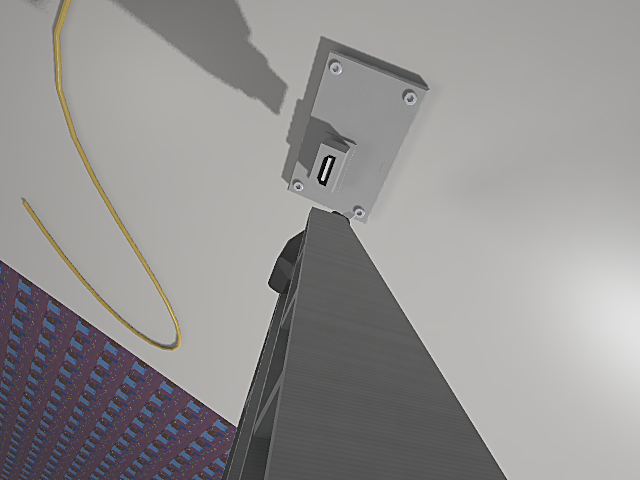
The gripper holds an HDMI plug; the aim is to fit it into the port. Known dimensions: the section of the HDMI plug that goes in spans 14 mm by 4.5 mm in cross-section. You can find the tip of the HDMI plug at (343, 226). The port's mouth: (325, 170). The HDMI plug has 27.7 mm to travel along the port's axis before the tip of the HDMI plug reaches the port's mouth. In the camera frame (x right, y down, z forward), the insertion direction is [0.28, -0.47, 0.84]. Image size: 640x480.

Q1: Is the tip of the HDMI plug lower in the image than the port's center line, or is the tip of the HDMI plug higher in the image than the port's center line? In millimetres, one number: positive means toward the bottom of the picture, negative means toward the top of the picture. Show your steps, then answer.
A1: Leading end at (343, 226), port at (325, 170)
Gap along the axis ≈ 27.7 mm
Pushed straight in, it lands at (356, 199)
Its miss has a component of 25.9 px toward the bottom of the picture
Scale that way ≈ 2.1 px/mm
Offset = 25.9 / 2.1 = 12.3 mm
=> 12.3
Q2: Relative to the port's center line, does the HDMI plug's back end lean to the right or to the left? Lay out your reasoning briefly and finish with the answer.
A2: Leading end at (343, 226)
30 mm back along its center line: (304, 256)
If it were straight, that would be at (322, 268)
The difference has a component of 18.7 px to the left
At about 3.07 px/mm, that's 18.7 / 3.07 = 6.1 mm
Its back end leans asin(6.1 / 30) = 12° that way, so its leading end points to the right
=> left
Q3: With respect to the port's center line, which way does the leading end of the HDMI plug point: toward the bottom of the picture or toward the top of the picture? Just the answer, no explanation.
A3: down
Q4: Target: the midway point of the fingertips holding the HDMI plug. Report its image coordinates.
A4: (315, 240)
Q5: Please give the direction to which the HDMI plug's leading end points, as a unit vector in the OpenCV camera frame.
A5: [0.46, -0.34, 0.82]
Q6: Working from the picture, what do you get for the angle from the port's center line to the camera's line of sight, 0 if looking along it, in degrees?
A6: 24 degrees
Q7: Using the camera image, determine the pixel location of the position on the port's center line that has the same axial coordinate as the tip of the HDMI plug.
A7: (306, 192)
